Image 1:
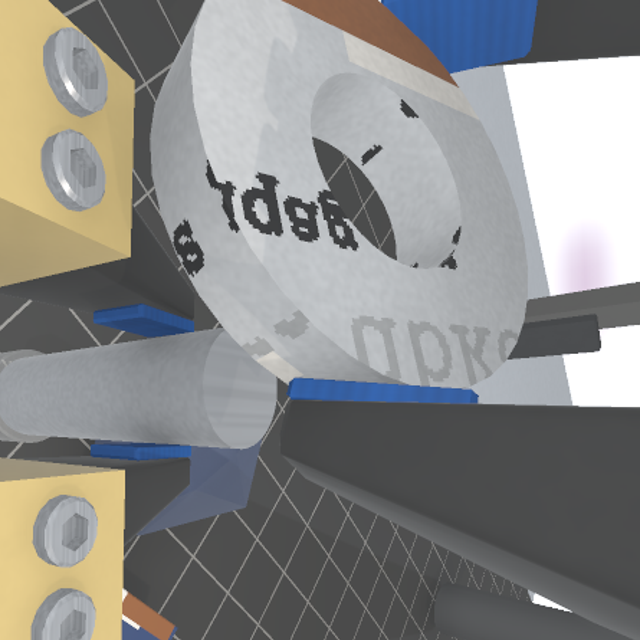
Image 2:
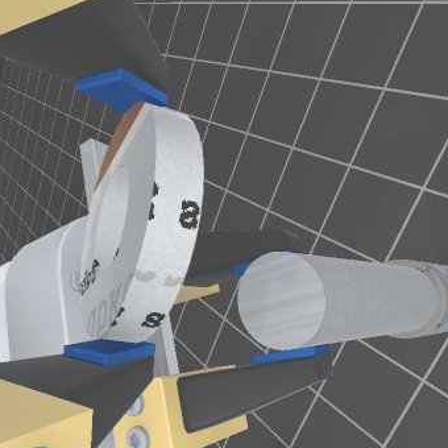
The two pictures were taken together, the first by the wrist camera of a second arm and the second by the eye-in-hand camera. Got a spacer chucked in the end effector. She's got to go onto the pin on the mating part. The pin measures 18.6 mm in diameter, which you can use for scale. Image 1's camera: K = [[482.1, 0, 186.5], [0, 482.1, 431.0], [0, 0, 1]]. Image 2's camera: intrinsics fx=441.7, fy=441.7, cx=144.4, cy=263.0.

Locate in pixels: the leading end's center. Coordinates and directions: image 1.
[332, 219]

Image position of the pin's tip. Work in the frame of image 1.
[243, 387]

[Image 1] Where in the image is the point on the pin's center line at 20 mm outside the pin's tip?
[375, 382]

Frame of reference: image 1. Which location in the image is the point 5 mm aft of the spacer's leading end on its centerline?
[369, 189]

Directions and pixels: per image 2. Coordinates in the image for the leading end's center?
[149, 229]

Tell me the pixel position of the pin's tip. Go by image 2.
[277, 300]

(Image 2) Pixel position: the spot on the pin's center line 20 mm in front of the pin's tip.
[208, 301]

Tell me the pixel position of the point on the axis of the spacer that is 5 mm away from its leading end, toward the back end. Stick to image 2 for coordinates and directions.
[124, 223]

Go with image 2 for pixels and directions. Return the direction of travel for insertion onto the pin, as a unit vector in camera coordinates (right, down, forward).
[0.75, 0.05, 0.66]

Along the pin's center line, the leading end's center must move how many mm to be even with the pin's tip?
19.3 mm

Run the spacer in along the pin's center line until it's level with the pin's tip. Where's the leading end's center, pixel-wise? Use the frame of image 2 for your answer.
[215, 237]

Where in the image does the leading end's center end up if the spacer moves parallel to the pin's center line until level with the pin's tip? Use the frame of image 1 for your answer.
[197, 258]

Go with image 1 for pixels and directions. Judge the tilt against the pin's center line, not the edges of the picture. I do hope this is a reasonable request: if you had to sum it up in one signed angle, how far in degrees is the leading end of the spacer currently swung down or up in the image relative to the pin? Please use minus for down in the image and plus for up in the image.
-18°

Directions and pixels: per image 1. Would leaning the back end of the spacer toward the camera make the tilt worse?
Yes

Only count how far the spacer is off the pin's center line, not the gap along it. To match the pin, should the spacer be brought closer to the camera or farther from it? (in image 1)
Farther

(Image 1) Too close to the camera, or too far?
Too close.
